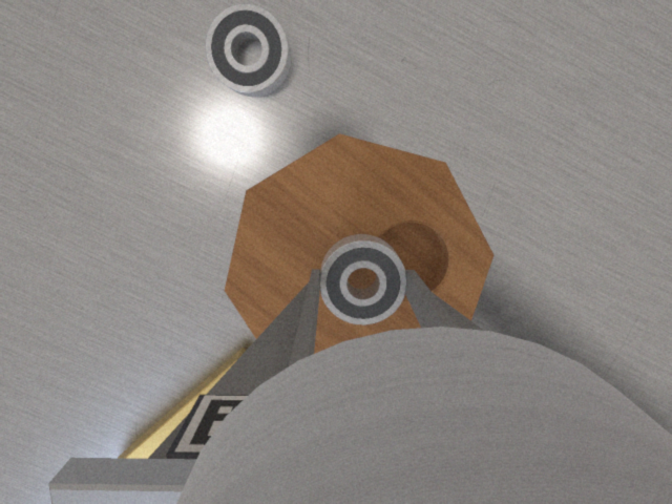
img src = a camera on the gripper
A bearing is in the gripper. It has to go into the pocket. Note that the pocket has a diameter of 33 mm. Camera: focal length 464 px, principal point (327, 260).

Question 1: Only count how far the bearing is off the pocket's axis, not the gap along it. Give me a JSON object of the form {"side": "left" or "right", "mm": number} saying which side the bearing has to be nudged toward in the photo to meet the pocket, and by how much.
{"side": "right", "mm": 21.2}

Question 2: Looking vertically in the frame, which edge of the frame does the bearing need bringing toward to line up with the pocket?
The top edge

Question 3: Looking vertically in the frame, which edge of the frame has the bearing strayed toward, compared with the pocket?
The bottom edge

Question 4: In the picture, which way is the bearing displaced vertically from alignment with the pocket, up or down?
Down
